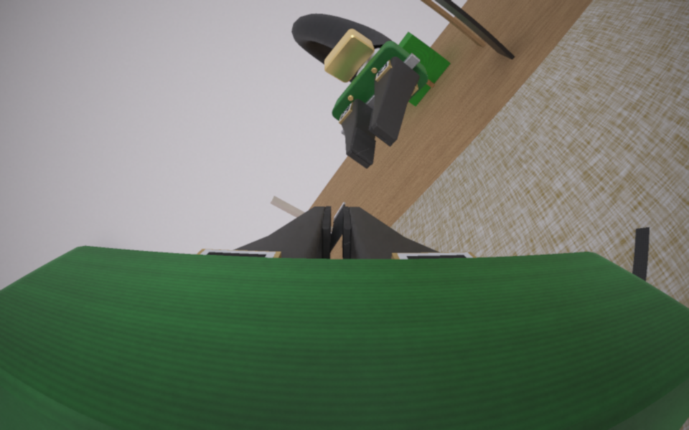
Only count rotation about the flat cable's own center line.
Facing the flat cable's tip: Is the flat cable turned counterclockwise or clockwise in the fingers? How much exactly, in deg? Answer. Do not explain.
counterclockwise, 31°
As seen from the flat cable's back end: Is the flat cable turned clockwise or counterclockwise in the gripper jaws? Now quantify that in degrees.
clockwise, 31°
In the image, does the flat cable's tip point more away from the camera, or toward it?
away
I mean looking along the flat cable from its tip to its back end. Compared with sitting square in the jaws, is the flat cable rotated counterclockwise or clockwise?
counterclockwise
